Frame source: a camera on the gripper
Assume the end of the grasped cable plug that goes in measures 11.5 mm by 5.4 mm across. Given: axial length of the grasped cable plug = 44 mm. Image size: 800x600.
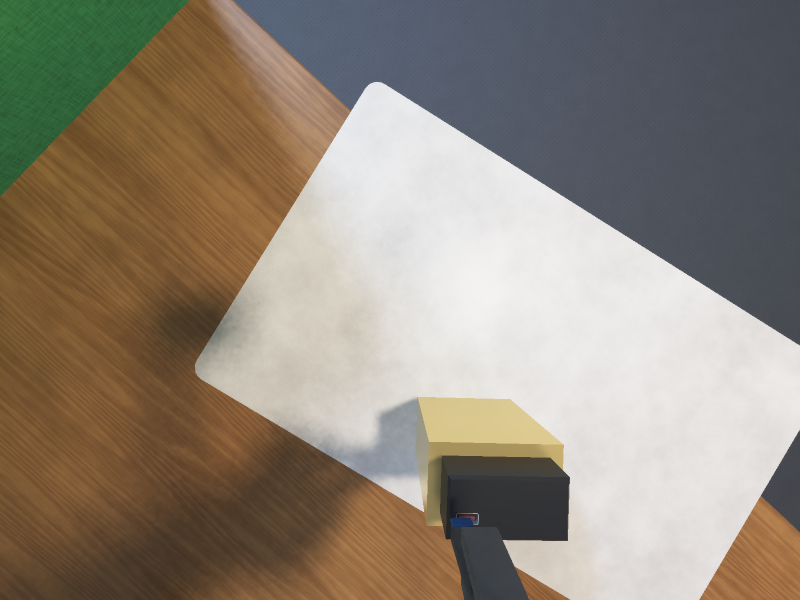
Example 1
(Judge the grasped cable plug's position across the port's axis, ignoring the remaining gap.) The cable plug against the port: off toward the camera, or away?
toward the camera

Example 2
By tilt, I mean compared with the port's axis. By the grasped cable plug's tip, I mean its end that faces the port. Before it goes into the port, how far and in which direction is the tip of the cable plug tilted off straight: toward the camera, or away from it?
7° away from the camera

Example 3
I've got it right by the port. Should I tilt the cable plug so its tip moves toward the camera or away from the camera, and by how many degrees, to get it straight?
Tip toward the camera, 7°

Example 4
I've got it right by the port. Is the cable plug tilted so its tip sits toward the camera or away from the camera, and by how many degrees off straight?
Tip away from the camera, 7°

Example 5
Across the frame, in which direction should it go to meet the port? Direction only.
right
